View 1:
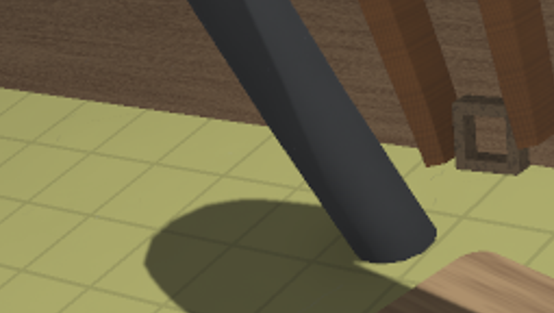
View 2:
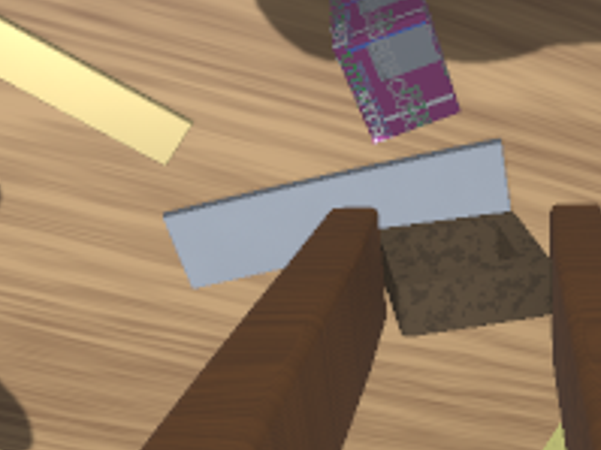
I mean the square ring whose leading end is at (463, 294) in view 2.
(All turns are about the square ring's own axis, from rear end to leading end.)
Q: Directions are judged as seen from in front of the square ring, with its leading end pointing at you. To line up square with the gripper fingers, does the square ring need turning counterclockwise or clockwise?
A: Counterclockwise

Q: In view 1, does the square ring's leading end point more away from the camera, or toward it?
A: Toward

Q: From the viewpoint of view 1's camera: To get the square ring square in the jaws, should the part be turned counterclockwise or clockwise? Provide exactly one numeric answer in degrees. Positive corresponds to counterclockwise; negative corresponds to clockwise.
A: 16

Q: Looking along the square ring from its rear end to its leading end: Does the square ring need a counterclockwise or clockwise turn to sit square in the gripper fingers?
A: Clockwise

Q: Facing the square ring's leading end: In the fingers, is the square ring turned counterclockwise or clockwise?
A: Clockwise
